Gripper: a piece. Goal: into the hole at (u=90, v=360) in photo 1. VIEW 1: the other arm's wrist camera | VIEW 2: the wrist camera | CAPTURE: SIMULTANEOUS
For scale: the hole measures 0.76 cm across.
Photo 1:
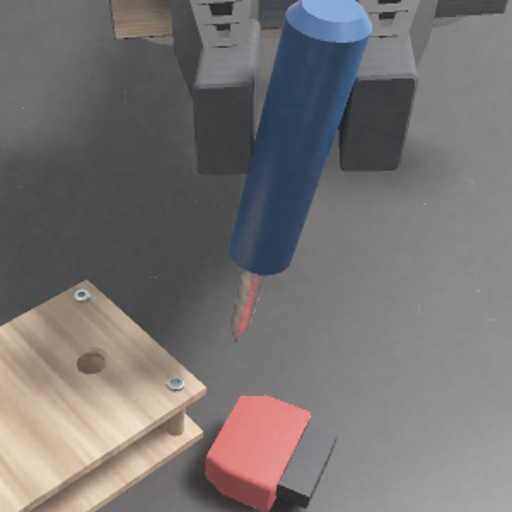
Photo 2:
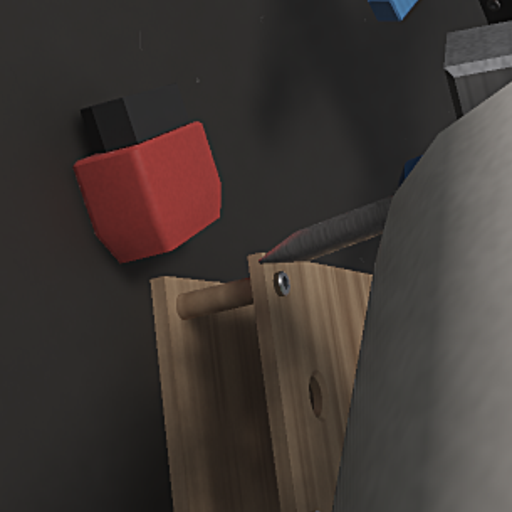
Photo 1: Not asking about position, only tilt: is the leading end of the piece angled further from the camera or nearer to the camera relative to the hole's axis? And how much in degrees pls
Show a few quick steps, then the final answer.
Leading end at (234, 341)
50 mm back along its center line: (283, 173)
If it were straight, that would be at (253, 167)
The difference has a component of 5.3 px nearer to the camera
At about 3.04 px/mm, that's 5.3 / 3.04 = 1.7 mm
Its tail end leans asin(1.7 / 50) = 2° that way, so its leading end points further from the camera
Answer: 2° further
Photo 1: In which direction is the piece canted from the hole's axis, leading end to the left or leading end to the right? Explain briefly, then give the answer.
Leading end at (234, 341)
50 mm back along its center line: (283, 173)
If it were straight, that would be at (253, 167)
The difference has a component of 29.7 px to the right
At about 5.18 px/mm, that's 29.7 / 5.18 = 5.7 mm
Its tail end leans asin(5.7 / 50) = 7° that way, so its leading end points to the left
Answer: left
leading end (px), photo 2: (259, 261)
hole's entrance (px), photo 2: (319, 395)
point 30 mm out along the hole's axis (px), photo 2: (469, 363)
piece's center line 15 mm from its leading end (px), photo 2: (340, 231)
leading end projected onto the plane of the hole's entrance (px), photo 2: (231, 268)
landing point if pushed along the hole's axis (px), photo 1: (233, 354)
